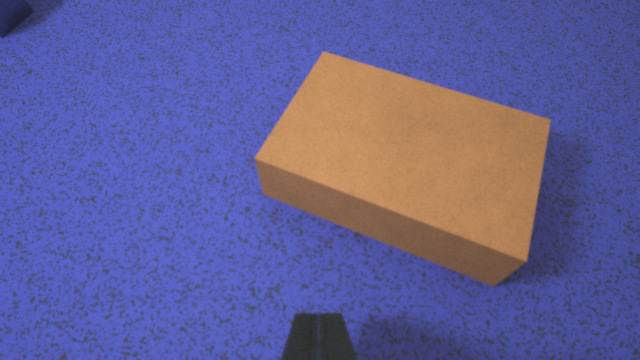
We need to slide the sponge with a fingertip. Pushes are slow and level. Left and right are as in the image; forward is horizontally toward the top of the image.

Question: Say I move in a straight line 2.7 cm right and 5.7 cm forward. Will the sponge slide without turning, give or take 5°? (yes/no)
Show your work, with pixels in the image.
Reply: The push goes from [318, 344] to [388, 186].
In the image, it goes mostly up.
The center of mass is at [401, 158]. Projected to the push's height, it's at [403, 151].
The push's line passes through the center of mass.
Pushing up, through the center of mass, slides it with almost no turn.
Answer: yes

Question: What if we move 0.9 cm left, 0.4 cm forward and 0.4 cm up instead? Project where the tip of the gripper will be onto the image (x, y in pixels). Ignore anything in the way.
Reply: [288, 328]
